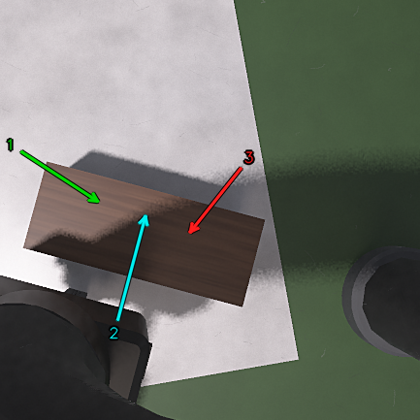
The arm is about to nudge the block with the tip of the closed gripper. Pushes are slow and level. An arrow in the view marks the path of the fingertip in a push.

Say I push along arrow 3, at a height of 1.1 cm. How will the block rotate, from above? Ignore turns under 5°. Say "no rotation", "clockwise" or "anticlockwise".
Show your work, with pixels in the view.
The push goes from [240, 168] to [190, 231].
In the view, it goes mostly down.
The center of mass is at [142, 231].
The push's line passes right of the center of mass.
Pushing down, right of the center of mass, turns it clockwise.
Answer: clockwise
